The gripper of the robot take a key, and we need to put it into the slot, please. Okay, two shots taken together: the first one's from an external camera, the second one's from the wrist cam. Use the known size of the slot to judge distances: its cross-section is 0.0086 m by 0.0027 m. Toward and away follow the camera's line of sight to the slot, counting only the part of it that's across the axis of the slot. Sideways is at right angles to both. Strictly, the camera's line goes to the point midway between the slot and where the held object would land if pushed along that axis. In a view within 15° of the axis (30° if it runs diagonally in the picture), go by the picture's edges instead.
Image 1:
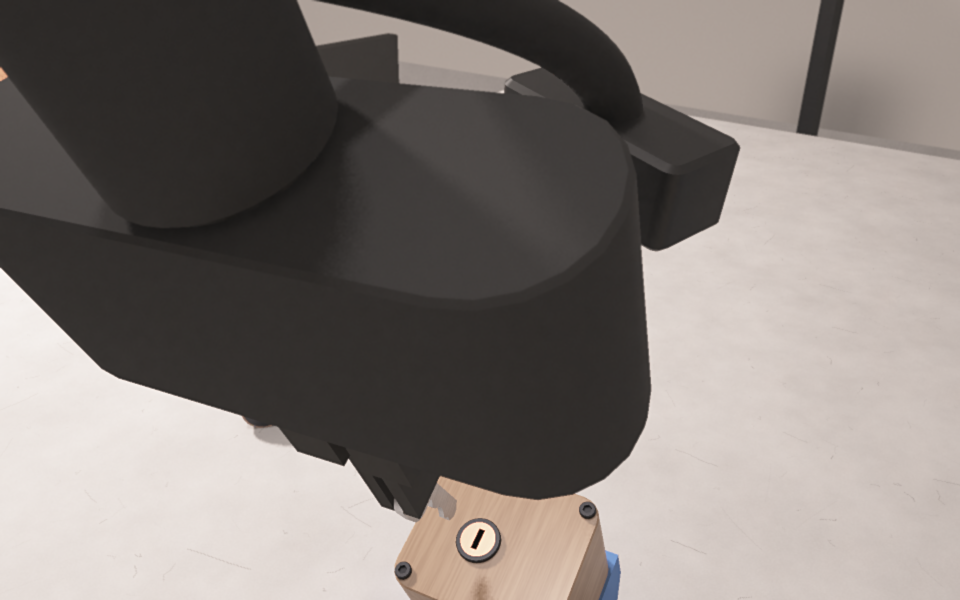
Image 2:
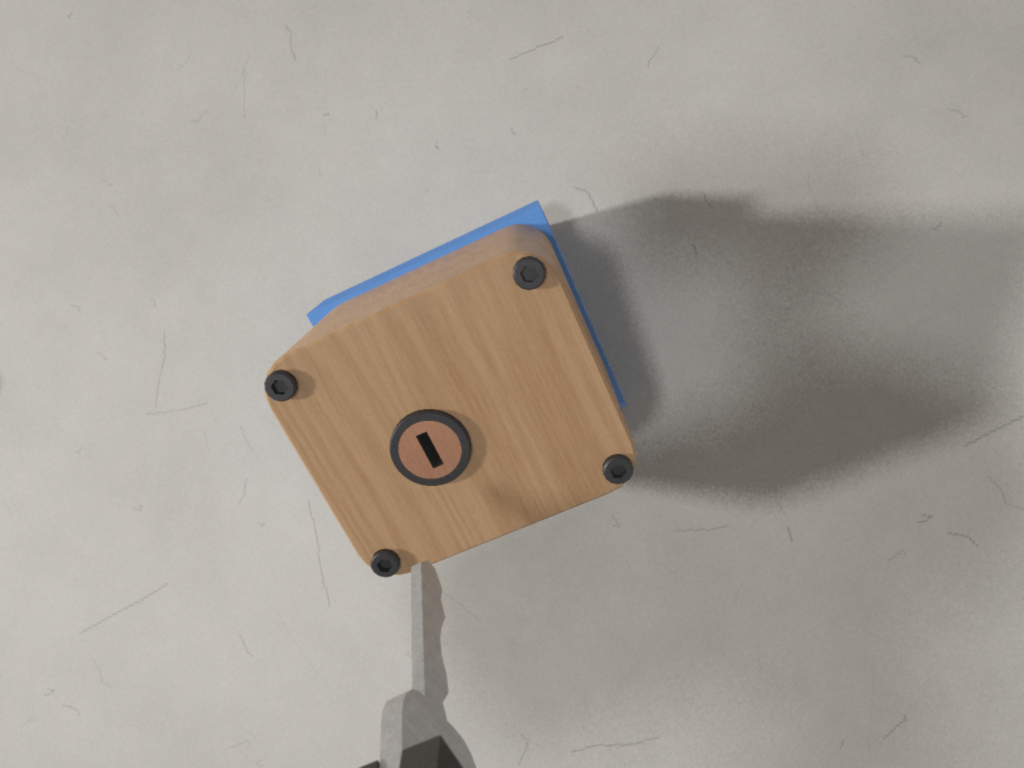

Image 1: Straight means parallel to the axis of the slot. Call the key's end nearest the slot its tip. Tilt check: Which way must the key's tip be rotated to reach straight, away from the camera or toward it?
The tip must be rotated 11° toward the camera.

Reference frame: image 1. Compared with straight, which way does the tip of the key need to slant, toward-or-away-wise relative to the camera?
Toward the camera

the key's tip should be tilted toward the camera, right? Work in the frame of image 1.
yes

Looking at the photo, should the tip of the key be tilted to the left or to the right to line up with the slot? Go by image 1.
To the left.

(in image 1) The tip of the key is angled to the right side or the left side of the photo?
It is angled to the right side.

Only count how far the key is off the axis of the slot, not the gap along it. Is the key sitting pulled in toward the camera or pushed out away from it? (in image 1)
Pulled in toward the camera, 5 mm.

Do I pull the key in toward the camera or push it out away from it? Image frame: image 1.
Push it out away from the camera, 5 mm.

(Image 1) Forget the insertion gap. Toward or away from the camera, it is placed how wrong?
Too much toward the camera

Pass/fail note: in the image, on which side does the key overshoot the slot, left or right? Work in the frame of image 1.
Left

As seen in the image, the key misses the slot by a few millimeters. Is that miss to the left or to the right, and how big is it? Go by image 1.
To the left, 4 mm

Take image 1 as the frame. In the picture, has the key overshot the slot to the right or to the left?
It has overshot to the left.
